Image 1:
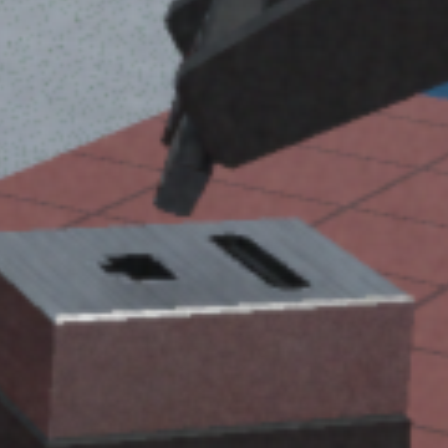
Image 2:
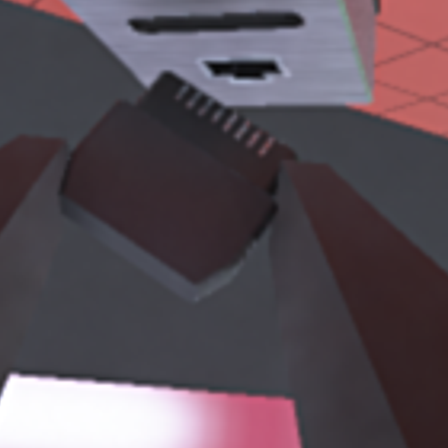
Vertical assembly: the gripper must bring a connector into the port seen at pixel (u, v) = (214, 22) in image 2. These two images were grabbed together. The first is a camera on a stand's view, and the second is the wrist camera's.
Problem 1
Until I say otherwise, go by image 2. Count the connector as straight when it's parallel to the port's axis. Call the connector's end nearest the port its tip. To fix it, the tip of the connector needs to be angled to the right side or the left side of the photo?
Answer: It needs to be angled to the left side.
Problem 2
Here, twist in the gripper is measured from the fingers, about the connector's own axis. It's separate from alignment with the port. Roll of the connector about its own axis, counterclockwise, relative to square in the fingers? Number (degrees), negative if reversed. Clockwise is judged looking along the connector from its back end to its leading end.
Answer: -4
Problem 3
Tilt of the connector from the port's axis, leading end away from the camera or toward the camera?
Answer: away
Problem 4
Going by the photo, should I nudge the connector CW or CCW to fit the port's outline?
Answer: Nudge it 20° CCW.
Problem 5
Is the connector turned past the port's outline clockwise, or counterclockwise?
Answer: clockwise
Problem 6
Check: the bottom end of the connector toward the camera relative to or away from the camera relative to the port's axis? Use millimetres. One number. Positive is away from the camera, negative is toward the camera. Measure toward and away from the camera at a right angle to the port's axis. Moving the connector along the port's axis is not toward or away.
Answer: 12.0
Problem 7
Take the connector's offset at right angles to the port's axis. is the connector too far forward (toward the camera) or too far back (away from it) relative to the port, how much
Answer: too far back, 12.0 mm
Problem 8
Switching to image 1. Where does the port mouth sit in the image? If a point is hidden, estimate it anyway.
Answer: [258, 261]
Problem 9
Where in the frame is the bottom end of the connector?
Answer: [180, 192]
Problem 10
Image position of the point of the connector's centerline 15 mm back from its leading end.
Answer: [209, 93]
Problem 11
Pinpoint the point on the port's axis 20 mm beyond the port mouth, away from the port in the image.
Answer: [267, 123]
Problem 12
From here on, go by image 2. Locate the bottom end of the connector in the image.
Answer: [229, 118]
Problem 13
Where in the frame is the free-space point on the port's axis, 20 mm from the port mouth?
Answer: [202, 154]
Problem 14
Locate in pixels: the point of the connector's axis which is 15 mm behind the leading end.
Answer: [175, 186]
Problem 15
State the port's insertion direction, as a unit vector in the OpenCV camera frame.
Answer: [0.09, -0.97, 0.22]
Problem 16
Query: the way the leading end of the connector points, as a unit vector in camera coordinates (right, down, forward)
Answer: [0.55, -0.71, 0.43]
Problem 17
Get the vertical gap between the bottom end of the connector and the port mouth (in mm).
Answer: 10.5
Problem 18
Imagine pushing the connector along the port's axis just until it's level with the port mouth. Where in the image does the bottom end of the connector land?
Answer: [234, 55]
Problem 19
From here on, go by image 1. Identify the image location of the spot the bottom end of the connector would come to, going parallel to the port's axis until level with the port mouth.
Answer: [176, 265]
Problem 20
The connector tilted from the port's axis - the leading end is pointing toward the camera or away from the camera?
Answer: toward
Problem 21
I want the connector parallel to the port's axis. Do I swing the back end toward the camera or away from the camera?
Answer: toward
